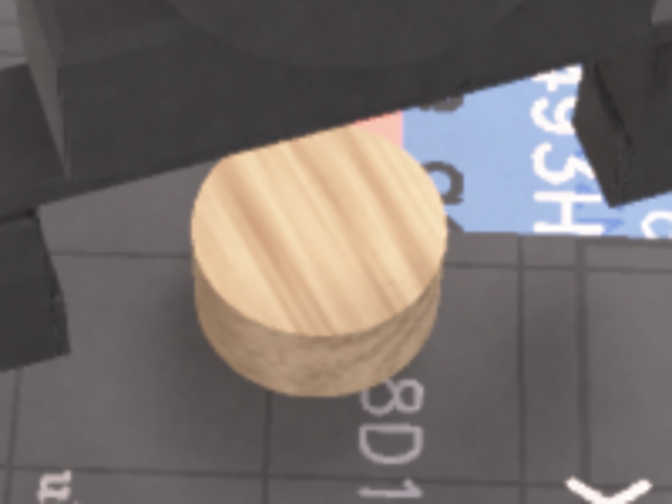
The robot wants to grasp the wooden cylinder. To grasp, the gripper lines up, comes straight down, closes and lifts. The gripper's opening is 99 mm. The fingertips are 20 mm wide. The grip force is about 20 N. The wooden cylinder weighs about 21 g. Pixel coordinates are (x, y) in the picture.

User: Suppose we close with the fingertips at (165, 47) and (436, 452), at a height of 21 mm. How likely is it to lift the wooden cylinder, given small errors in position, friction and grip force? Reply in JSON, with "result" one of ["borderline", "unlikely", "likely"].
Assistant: {"result": "borderline"}
